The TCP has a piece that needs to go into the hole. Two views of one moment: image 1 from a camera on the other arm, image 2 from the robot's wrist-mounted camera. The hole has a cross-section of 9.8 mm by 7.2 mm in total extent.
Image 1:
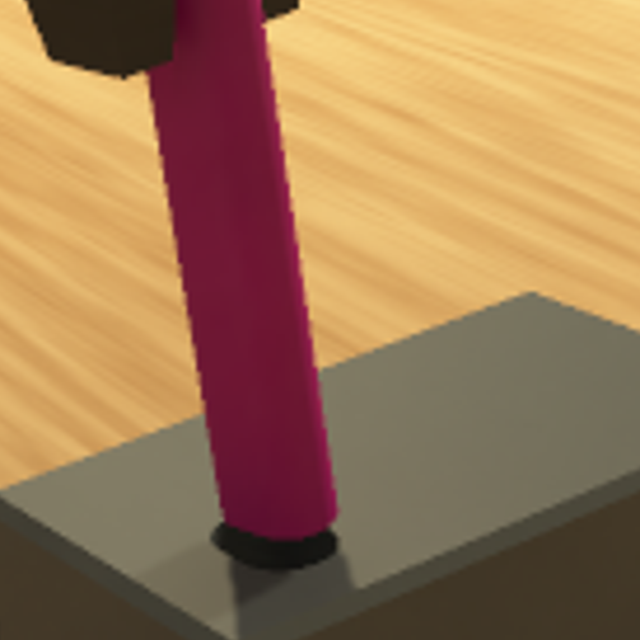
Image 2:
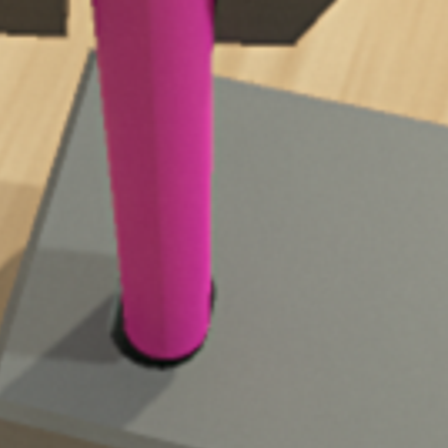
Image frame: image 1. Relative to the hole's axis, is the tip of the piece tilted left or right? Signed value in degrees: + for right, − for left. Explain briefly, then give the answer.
Tip at (279, 512)
30 mm back along its center line: (212, 94)
If it were straight, that would be at (239, 84)
The difference has a component of 27.7 px left
At about 15.87 px/mm, that's 27.7 / 15.87 = 1.7 mm
Its back end leans asin(1.7 / 30) = 3° that way, so its tip points right
So: 3
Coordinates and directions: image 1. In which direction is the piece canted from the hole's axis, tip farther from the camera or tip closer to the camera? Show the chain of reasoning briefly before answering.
If it were straight, the piece would be seen about 64° from end-on
It's seen about 61° from end-on
Its back end leans 64 - 61 = 3° closer to the camera, so its tip points farther from the camera
So: Farther
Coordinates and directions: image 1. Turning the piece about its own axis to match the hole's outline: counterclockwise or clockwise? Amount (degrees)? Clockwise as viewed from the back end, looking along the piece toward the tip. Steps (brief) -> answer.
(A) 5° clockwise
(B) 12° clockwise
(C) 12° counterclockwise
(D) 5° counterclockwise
Across its tip, its midline runs from (249, 532) to (308, 492)
Matched to the hole, that would run from (244, 529) to (314, 495)
So it's rolled about 12° counterclockwise
So: B
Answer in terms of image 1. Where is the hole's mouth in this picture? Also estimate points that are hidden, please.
(274, 539)
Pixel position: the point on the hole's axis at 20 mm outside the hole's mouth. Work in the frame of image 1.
(248, 263)
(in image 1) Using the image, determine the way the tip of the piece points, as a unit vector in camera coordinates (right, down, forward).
[0.17, 0.90, 0.40]
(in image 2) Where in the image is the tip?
(167, 301)
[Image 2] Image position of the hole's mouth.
(162, 307)
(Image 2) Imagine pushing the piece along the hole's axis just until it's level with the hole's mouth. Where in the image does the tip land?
(165, 313)
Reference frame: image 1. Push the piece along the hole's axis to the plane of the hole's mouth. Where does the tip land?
(282, 539)
